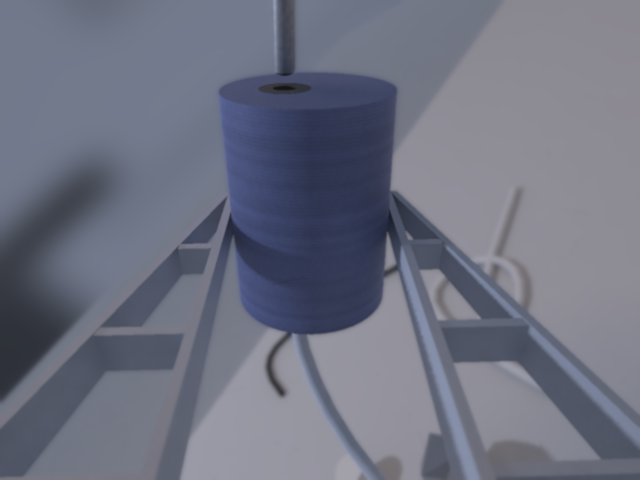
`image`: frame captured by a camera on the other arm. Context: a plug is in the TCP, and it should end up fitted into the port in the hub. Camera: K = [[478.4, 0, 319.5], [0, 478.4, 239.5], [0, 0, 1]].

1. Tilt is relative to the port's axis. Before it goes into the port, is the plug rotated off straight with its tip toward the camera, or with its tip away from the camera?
It's rotated with its tip away from the camera.

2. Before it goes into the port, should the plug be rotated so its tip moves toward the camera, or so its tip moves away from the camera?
It should be rotated so its tip moves toward the camera.

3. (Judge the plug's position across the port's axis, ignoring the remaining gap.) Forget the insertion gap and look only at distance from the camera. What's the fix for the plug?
Move it toward the camera.

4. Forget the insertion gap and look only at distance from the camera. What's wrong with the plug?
Too far from the camera.

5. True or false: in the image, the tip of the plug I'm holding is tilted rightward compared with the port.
False

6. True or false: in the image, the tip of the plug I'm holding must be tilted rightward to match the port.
True
